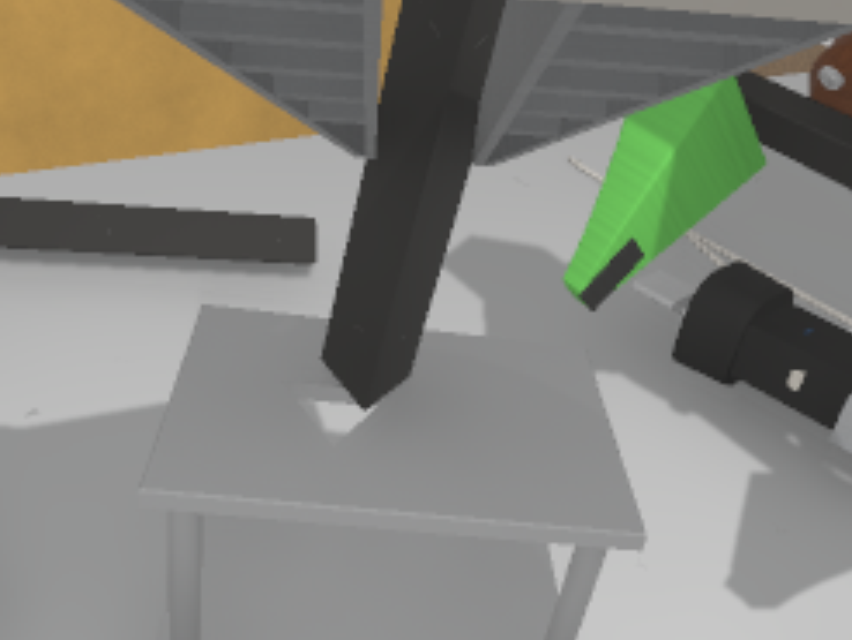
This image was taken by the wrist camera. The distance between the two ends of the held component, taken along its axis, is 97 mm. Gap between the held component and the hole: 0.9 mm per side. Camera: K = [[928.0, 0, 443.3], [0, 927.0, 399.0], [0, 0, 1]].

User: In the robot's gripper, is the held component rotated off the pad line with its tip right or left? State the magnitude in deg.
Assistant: left, 10°

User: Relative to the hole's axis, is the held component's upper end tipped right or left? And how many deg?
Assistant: right, 6°

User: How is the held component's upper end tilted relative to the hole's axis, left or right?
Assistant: right

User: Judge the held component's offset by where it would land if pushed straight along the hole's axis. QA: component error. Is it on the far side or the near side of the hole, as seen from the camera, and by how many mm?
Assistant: Far side, 6.3 mm

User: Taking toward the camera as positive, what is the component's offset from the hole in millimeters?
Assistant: -6.3 mm
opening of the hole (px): (336, 405)
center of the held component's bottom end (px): (365, 381)
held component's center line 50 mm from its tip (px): (441, 88)
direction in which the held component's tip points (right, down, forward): [-0.26, 0.82, 0.52]
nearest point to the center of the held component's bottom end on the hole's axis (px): (337, 399)
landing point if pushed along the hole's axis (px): (364, 387)
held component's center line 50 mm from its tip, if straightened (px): (405, 84)
